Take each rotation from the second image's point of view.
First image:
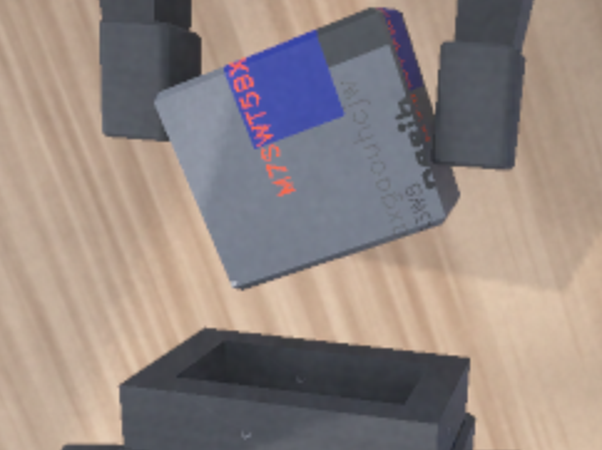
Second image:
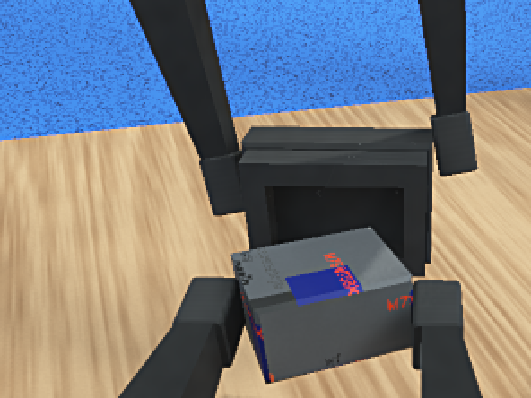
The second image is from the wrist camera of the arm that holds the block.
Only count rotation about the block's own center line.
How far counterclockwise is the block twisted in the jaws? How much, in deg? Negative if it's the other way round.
2.5
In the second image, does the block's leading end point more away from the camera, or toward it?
Away
